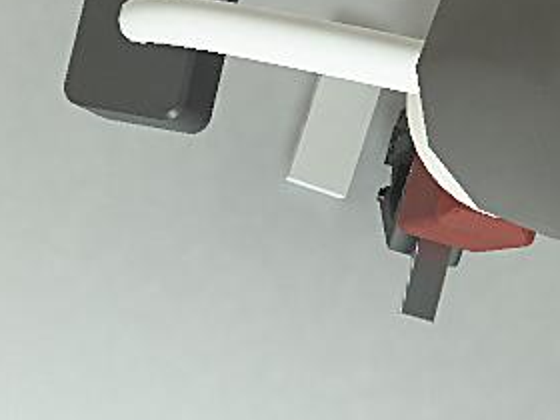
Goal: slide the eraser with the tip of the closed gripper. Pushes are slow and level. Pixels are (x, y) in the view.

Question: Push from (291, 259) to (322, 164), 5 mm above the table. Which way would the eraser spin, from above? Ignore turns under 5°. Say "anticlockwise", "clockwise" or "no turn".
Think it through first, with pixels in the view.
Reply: In the view, it goes mostly up.
The center of mass is at (337, 117).
The push's line passes through the center of mass.
Pushing up, through the center of mass, slides it with almost no turn.
Answer: no turn
